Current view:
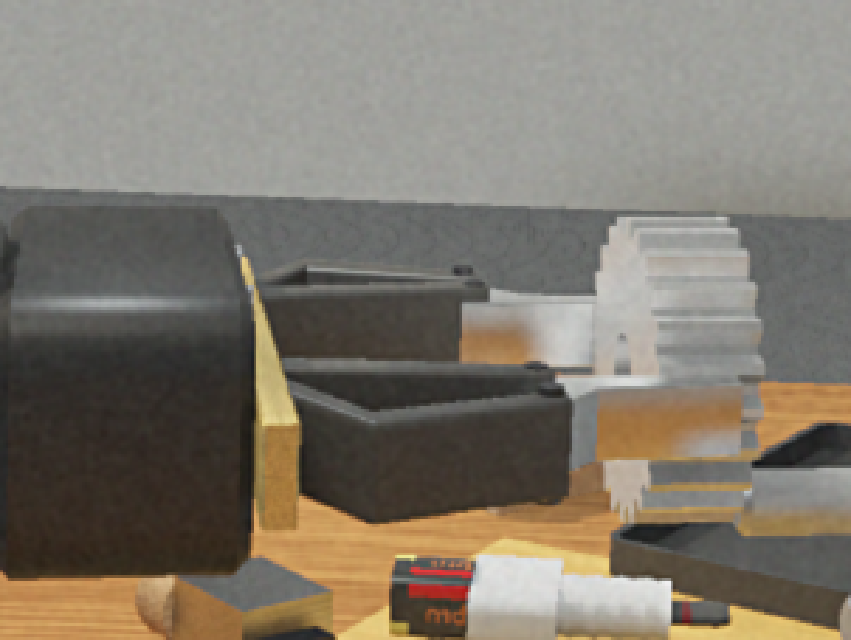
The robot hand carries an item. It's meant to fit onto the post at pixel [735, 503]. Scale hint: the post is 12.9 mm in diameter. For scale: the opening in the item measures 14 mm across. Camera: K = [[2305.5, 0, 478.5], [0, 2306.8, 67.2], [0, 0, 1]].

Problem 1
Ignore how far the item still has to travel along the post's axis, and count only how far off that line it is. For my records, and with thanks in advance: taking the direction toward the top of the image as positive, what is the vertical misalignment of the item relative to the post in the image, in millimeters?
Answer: +26.3 mm
